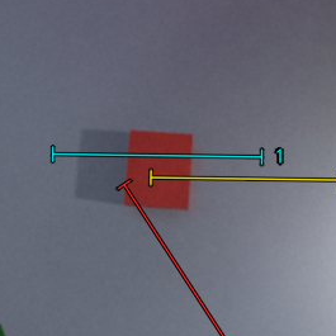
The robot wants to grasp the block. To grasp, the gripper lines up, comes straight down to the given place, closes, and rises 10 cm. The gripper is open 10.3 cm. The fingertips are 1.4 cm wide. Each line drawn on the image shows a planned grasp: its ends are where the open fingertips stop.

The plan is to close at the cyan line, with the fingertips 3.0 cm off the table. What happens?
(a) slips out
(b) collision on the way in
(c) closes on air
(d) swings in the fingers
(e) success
c
